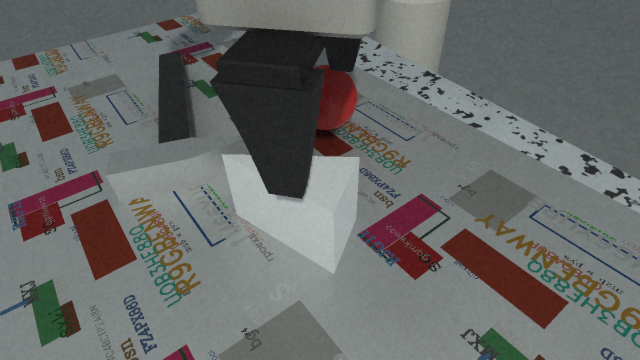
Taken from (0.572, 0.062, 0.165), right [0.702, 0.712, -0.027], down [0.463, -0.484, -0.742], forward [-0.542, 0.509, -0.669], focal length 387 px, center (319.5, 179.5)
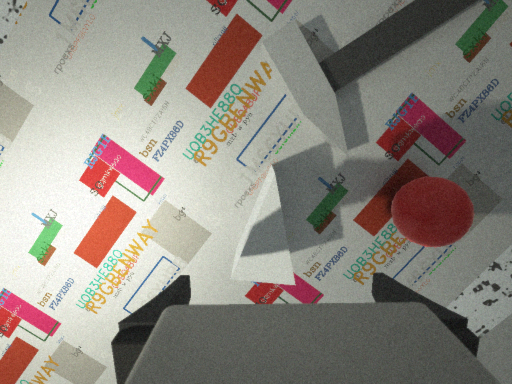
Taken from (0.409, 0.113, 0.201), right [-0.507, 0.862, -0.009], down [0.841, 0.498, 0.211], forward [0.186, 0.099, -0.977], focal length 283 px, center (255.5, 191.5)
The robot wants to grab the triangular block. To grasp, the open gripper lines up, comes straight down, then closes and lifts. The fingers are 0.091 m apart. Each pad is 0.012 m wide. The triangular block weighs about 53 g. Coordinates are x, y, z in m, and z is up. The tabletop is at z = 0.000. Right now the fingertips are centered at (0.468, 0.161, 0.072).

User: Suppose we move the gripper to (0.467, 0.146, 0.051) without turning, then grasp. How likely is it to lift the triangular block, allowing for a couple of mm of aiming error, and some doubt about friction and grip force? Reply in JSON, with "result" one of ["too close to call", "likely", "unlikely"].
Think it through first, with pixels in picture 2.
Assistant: Open fingertips: (177, 251) and (337, 249)
Their height above the table: 0.051 m
Way in: clear.
Between the pads: nothing. They close 0.006 m short of it.
Answer: {"result": "unlikely"}

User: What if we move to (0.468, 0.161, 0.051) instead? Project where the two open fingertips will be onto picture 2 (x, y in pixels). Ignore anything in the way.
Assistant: (199, 266) and (358, 264)

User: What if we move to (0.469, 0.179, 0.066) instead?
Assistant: (222, 295) and (394, 293)

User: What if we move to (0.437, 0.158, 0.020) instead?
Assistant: (227, 204) and (365, 202)

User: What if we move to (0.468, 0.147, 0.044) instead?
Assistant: (180, 249) and (334, 247)

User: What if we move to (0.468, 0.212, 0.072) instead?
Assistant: (277, 330) and (453, 329)

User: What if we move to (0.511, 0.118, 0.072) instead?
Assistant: (78, 311) and (254, 309)

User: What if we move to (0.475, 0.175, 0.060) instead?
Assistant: (212, 294) and (377, 292)
